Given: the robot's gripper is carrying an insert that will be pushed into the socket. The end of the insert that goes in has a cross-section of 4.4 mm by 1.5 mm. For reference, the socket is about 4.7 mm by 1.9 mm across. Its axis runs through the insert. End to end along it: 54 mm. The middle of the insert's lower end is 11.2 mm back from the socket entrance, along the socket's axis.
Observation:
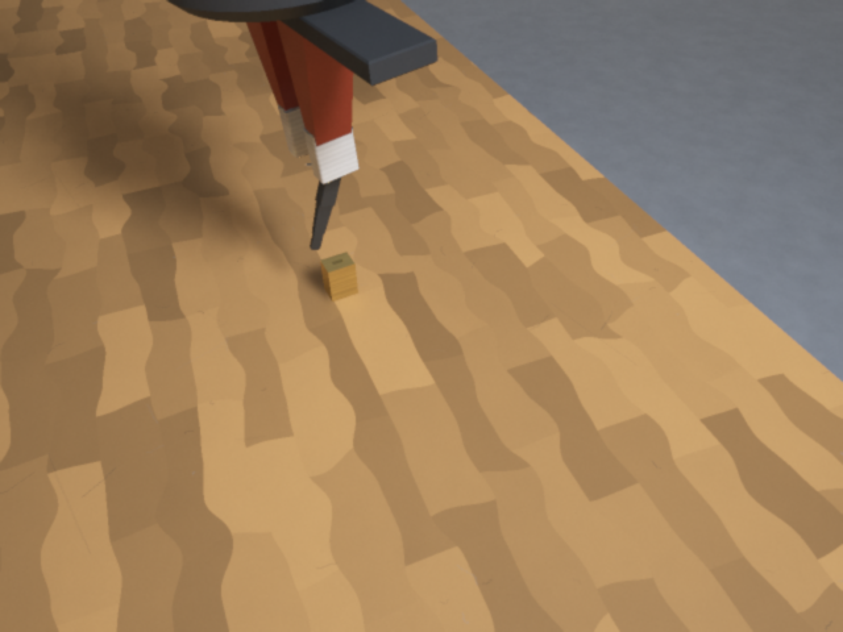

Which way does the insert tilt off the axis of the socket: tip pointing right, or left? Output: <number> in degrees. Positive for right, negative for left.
-18
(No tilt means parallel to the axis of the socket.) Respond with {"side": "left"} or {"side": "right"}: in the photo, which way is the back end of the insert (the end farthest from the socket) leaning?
{"side": "right"}
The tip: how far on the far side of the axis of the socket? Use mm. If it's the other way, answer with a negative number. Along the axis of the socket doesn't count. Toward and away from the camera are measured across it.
-4.0
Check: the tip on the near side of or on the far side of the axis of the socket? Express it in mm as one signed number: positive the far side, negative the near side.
-4.0
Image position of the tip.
(314, 249)
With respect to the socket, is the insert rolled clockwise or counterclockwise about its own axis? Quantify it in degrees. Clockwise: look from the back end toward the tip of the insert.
Unclear from this view: somewhere between 16 deg clockwise and 31 deg counterclockwise. A closer look or another angle would help.
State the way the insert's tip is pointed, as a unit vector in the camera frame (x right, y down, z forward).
[-0.28, 0.76, 0.58]
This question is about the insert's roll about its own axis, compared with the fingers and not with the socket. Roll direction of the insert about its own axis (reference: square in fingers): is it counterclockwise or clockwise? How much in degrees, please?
Unclear from this view: probably between 18 deg clockwise and 29 deg counterclockwise. I'd look again from closer, or from another side.
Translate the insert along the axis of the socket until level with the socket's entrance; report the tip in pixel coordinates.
(317, 270)
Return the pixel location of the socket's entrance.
(337, 262)
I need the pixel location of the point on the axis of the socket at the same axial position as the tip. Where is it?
(334, 240)
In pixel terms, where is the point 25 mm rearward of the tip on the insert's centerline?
(326, 195)
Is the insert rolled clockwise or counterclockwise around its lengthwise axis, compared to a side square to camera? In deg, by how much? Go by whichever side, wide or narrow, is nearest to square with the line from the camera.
Can't tell exactly from this view: probably between 19 deg counterclockwise and 67 deg counterclockwise. A closer look or another angle would help.
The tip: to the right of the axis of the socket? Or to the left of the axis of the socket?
Left
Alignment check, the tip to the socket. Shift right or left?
Right
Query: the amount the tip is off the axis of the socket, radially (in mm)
9.5 mm
